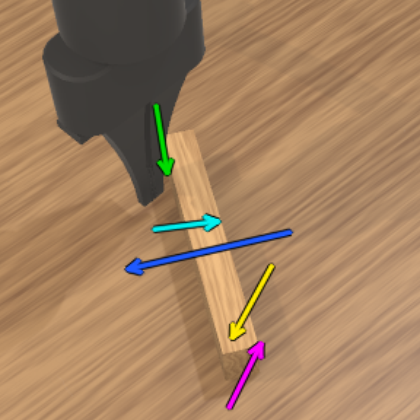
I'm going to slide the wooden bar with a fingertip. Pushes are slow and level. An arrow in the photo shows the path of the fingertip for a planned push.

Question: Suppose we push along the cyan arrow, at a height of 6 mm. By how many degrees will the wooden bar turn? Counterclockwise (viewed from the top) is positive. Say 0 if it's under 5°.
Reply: -21
